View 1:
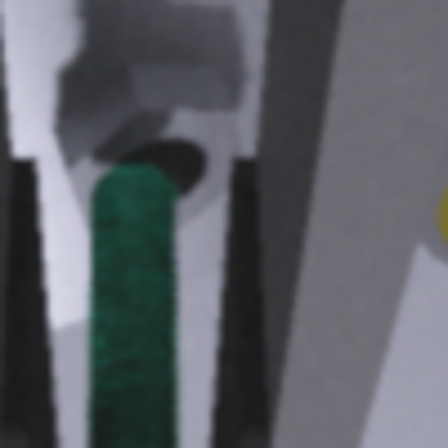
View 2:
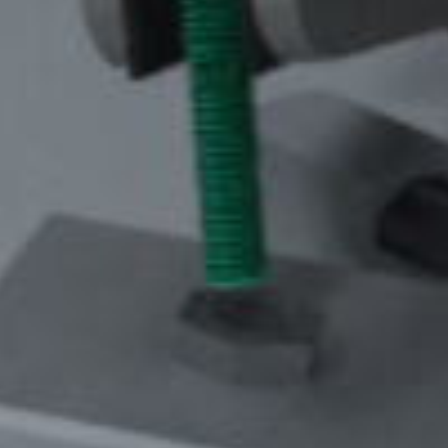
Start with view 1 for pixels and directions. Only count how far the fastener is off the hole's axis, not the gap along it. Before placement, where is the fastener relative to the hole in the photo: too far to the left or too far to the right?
It's too far to the left.

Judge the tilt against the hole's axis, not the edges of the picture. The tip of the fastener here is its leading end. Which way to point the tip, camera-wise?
Toward the camera.

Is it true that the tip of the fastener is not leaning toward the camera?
Yes

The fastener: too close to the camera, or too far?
Too close

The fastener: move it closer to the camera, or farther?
Farther

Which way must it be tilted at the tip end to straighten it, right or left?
left

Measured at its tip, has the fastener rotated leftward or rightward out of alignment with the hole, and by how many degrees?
Rightward, 13°
